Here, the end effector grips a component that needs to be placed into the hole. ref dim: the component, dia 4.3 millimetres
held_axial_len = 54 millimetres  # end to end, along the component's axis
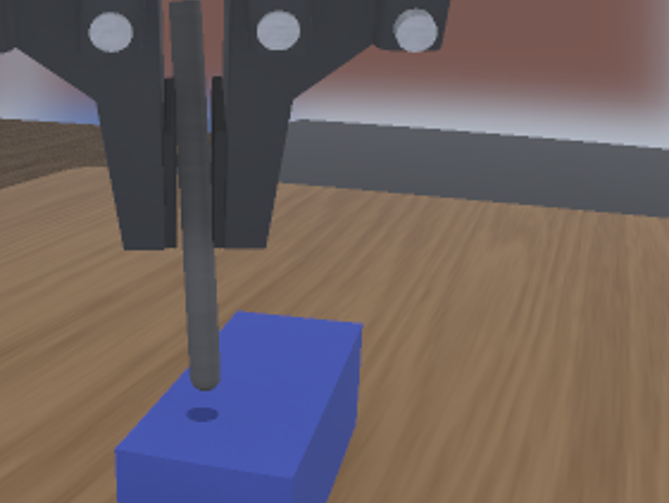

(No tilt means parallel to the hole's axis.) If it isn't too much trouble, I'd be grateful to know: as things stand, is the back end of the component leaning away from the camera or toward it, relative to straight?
Away

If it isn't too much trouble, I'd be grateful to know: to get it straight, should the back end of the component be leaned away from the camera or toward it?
Toward

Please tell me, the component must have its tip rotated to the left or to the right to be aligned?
To the left.

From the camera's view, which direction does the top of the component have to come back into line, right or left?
Right

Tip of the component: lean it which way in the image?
Left
